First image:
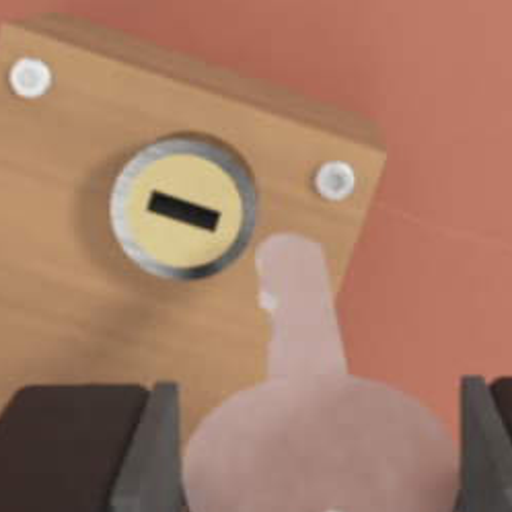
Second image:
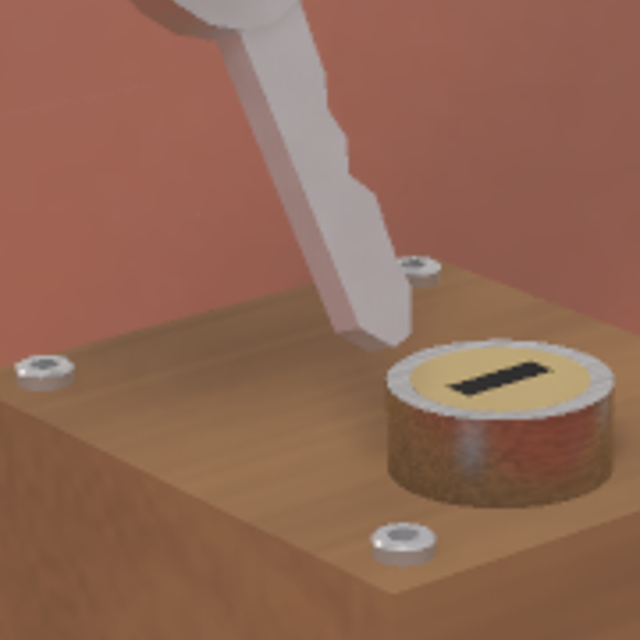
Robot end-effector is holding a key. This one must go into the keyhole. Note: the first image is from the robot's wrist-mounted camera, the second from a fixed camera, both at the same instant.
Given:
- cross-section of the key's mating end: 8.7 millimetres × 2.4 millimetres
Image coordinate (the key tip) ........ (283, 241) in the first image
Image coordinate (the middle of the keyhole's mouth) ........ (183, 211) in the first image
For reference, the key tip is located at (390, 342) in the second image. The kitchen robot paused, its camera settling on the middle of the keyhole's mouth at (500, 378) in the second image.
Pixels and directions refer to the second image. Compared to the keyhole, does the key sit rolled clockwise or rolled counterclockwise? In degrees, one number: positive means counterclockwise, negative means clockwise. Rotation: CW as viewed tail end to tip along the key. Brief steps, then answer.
Across its tip, its midline runs from (378, 345) to (402, 340)
Matched to the keyhole, that would run from (381, 343) to (399, 342)
So it's rolled about 20° counterclockwise
=> 20

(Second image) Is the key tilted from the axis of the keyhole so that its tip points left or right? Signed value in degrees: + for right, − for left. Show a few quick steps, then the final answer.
Tip at (390, 342)
20 mm back along its center line: (294, 107)
If it were straight, that would be at (388, 94)
The difference has a component of 94.6 px left
At about 13.13 px/mm, that's 94.6 / 13.13 = 7.2 mm
Its tail end leans asin(7.2 / 20) = 21° that way, so its tip points right
=> 21

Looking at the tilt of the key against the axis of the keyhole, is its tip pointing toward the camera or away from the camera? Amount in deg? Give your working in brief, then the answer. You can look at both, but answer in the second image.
If it were straight, the key would be seen about 70° from end-on
It's seen about 76° from end-on
Its tail end leans 76 - 70 = 6° away from the camera, so its tip points toward the camera
=> toward, 6 deg

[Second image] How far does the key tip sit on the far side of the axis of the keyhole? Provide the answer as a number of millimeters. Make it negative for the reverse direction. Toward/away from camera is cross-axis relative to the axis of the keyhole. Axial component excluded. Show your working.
The second image: tip at (390, 342), keyhole at (500, 378)
The first image: tip at (283, 241), keyhole at (183, 211)
Let g be the gap along the axis, d the offset away from the second image's camera, and s the offset to the right in the second image
s ≈ -8.7 mm
In the second image it looks 2.8 mm out along the axis: 0.94 g + 0.35 d + 0.01 s = 2.8
In the first image it looks -2.3 mm out along the axis: 0.24 g + 0.84 d - 0.49 s = -2.3
Solving: g = 6.7 mm, d = -9.7 mm
=> -9.7

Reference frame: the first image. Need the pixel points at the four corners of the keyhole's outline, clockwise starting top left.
(152, 189), (221, 212), (214, 233), (145, 210)

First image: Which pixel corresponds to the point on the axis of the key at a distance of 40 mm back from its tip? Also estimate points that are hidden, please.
(321, 478)

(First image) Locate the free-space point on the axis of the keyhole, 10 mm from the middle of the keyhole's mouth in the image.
(174, 229)

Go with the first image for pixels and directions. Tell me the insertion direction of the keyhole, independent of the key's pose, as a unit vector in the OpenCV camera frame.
[-0.04, -0.23, 0.97]

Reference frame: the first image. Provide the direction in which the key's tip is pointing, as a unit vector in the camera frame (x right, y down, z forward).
[-0.15, -0.55, 0.82]

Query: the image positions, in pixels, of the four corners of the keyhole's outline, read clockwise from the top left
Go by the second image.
(444, 387), (531, 361), (555, 370), (468, 397)

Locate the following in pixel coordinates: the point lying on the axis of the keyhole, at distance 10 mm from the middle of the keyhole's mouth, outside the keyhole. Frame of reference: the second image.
(500, 261)

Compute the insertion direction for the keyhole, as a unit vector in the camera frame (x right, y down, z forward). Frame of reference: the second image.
[0.01, 0.96, 0.29]

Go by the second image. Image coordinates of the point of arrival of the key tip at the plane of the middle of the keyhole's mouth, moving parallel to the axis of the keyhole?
(391, 423)

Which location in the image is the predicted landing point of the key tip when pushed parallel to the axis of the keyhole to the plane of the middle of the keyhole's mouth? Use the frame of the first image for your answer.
(284, 229)

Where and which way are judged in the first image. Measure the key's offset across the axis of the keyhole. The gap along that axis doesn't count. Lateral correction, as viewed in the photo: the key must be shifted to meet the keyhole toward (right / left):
Left

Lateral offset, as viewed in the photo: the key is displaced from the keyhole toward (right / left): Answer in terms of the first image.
Right
